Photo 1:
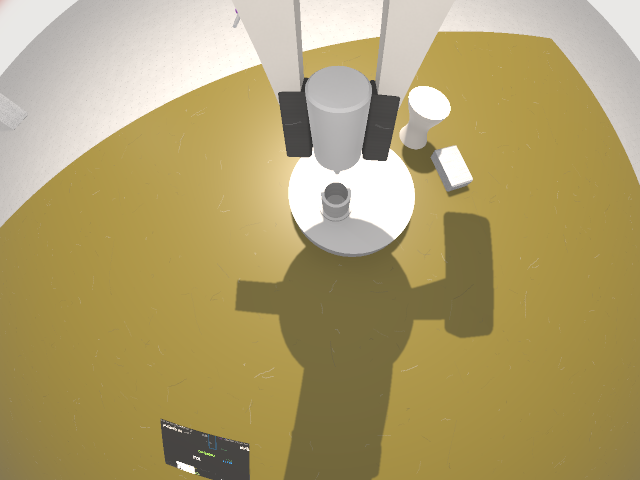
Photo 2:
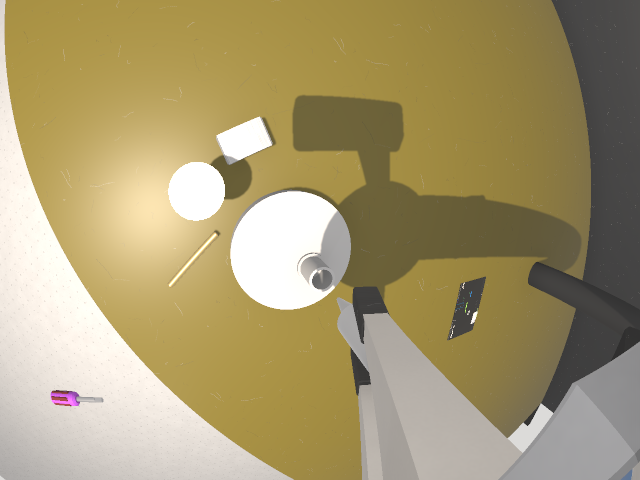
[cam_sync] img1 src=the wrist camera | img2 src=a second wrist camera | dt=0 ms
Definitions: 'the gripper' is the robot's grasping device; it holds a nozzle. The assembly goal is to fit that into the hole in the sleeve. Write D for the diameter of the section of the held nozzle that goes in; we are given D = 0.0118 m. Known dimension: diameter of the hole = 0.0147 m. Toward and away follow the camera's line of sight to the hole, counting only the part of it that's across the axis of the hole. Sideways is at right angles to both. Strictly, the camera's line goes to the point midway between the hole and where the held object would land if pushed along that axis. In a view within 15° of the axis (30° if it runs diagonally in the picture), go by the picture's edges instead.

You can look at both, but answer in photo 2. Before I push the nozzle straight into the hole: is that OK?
Yes. It's lined up and straight, so slide it straight in.
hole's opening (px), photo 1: [336, 193]
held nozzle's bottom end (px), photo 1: [337, 172]
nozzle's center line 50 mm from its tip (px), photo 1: [338, 113]
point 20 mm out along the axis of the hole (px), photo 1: [336, 180]
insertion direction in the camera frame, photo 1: [0.04, 0.19, 0.98]
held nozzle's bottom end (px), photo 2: [338, 299]
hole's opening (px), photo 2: [322, 279]
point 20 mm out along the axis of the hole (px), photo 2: [332, 292]
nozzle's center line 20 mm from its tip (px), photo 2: [352, 316]
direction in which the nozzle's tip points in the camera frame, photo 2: [-0.31, -0.27, 0.91]
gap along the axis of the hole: 29.9 mm
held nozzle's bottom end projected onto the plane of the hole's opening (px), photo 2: [321, 279]
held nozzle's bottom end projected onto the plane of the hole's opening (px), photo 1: [336, 192]
